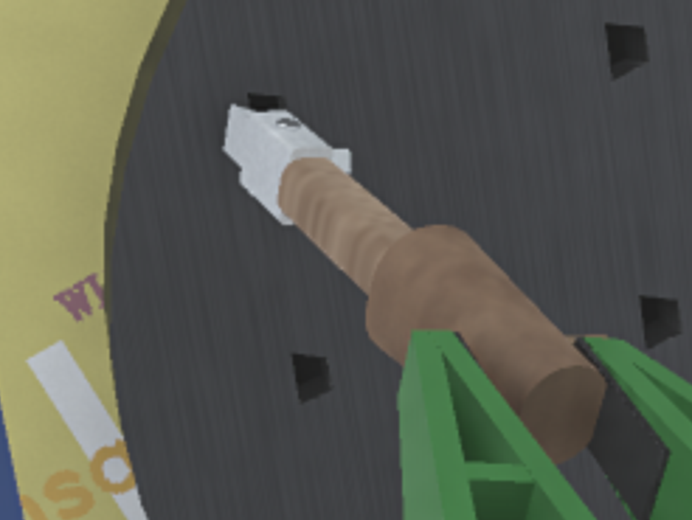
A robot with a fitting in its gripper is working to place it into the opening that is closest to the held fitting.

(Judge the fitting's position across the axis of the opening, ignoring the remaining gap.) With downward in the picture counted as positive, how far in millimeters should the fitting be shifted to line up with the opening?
-1.1 mm

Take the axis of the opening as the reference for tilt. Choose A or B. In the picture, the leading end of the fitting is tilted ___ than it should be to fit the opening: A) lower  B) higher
B

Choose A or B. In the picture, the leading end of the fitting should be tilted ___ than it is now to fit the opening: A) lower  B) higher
A

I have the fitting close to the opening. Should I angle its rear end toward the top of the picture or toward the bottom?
Top

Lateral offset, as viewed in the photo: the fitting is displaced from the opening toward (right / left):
Left

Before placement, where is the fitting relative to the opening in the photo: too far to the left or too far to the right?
It's too far to the left.

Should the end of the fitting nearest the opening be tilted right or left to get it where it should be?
right

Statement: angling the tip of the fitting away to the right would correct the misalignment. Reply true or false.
true

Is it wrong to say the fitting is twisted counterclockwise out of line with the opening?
Yes
